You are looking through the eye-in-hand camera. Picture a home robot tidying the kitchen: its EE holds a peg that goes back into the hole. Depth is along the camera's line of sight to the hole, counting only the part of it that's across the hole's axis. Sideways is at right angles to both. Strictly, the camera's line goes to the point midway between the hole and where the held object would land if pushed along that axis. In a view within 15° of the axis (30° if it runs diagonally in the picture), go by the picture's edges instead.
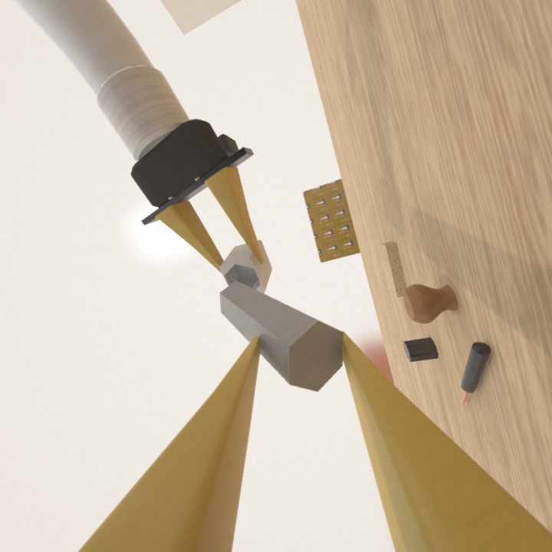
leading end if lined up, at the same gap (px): (233, 297)

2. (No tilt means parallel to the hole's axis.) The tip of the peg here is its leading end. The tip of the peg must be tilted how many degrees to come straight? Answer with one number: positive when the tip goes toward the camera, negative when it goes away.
+37°

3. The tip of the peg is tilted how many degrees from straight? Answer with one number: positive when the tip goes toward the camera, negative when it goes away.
-37°

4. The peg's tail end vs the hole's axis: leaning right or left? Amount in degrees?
right, 22°

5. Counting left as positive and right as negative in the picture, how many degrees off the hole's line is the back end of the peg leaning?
-22°
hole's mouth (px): (242, 280)

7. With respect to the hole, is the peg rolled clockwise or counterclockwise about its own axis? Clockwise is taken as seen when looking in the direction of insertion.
clockwise

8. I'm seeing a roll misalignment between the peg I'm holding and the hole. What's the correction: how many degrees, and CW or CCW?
21° CCW
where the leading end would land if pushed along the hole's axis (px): (245, 282)

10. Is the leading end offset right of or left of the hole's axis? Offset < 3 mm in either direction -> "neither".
right

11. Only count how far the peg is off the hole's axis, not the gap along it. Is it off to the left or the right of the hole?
right
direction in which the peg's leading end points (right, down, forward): [-0.47, -0.14, 0.87]
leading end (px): (237, 300)
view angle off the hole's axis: 36°
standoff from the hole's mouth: 32 mm
